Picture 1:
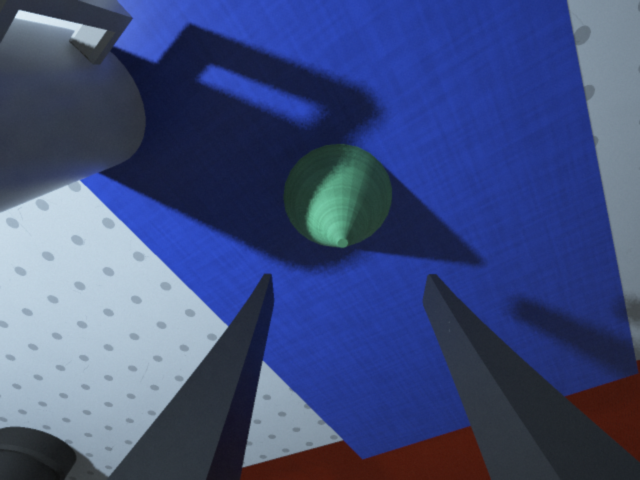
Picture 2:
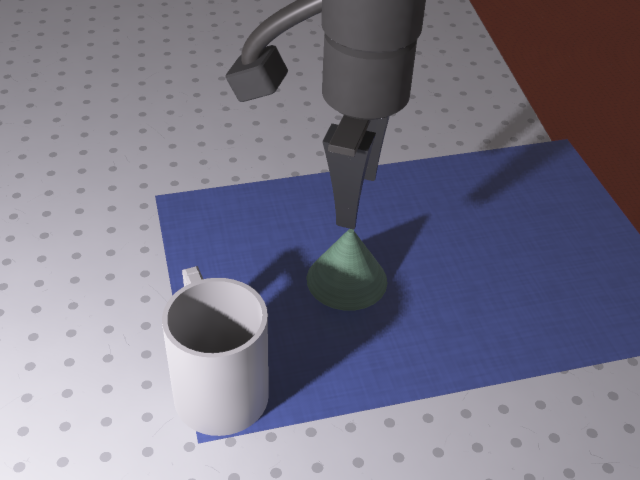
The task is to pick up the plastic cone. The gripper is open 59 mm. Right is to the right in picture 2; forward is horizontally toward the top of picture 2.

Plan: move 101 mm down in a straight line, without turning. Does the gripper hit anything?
Yes
